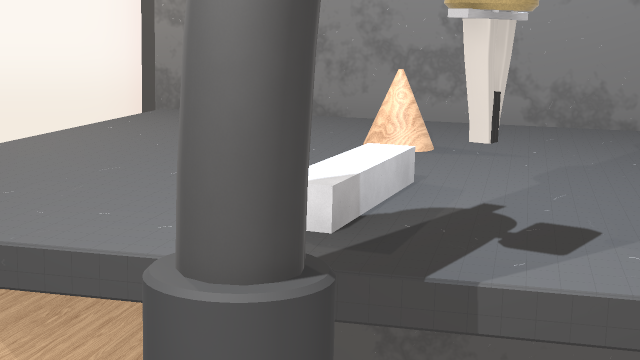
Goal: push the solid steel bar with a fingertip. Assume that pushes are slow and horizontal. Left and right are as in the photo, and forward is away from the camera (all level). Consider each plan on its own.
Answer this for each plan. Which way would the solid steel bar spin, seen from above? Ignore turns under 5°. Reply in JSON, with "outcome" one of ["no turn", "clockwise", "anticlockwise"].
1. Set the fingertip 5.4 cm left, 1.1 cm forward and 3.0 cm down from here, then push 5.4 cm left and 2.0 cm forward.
{"outcome": "clockwise"}
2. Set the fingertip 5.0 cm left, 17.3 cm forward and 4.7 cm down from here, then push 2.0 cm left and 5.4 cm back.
{"outcome": "no turn"}
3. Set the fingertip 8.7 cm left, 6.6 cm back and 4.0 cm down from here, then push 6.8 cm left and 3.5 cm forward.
{"outcome": "clockwise"}
